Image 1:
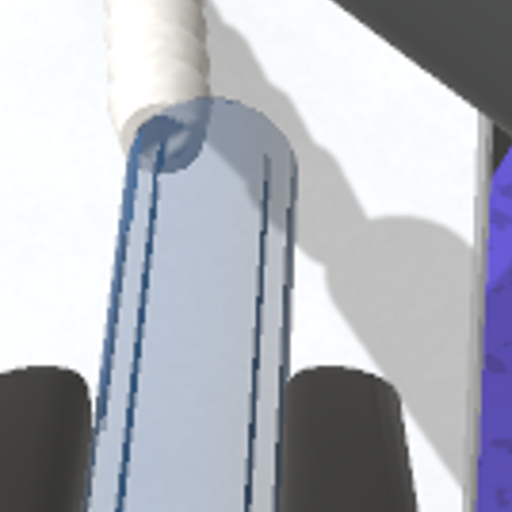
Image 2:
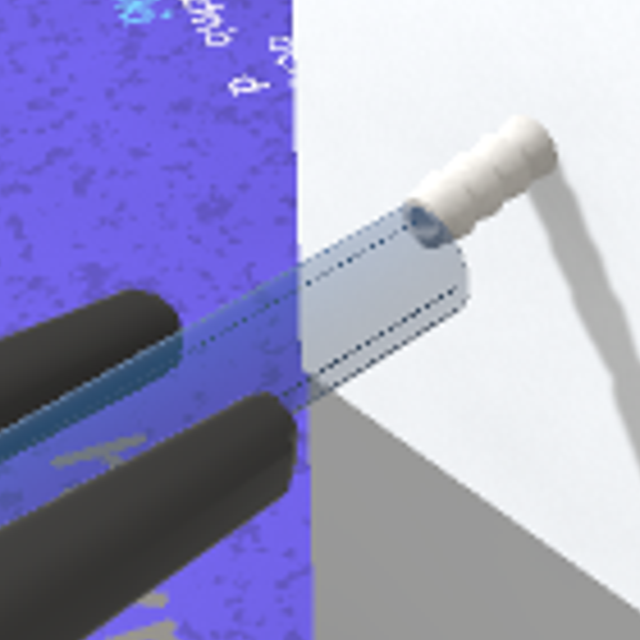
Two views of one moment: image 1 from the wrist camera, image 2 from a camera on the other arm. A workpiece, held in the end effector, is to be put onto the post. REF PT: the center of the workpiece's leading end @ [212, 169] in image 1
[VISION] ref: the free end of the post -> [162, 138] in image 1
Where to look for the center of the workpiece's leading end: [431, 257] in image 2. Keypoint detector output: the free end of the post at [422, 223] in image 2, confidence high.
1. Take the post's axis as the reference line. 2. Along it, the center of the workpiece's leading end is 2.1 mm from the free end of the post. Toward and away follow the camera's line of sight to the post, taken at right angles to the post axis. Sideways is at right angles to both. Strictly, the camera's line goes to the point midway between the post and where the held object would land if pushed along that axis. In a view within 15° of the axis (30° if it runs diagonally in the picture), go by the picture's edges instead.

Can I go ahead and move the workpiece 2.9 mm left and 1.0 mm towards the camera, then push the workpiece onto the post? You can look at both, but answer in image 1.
No. Swing the workpiece's back end 5 deg right, pivoting on its leading end. Then make that move, and guide it straight on.
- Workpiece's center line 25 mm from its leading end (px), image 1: [190, 432]
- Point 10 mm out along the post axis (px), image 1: [167, 237]
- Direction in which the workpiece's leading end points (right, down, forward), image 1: [0.01, -0.64, 0.77]
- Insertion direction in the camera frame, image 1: [-0.08, -0.65, 0.75]
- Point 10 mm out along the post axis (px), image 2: [347, 278]
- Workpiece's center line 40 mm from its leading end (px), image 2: [52, 482]
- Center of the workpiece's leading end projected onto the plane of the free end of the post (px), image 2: [446, 246]
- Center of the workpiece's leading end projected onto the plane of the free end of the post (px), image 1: [211, 149]

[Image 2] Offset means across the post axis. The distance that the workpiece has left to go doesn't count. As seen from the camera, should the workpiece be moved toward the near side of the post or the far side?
far

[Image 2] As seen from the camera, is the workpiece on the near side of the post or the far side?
near
